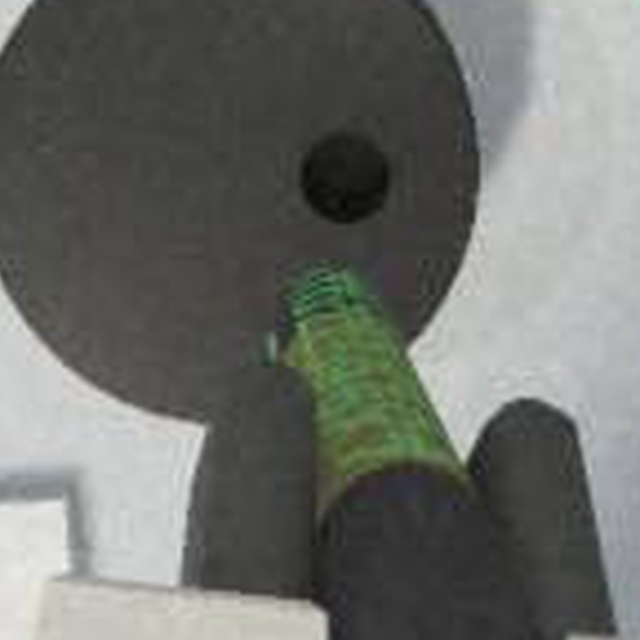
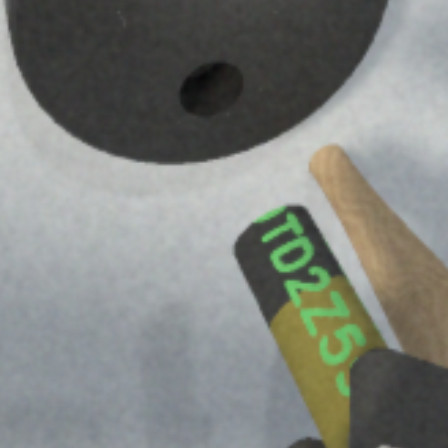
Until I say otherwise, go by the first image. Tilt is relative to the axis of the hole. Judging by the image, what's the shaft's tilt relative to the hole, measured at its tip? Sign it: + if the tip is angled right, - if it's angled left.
-9°

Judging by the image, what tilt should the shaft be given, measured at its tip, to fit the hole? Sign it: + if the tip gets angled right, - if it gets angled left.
9°

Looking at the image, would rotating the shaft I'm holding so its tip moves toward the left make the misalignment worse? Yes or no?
Yes

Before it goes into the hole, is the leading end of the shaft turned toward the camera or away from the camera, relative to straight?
away

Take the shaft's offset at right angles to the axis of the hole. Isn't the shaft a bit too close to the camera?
No

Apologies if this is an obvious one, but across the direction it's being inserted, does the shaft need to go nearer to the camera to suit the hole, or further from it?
nearer
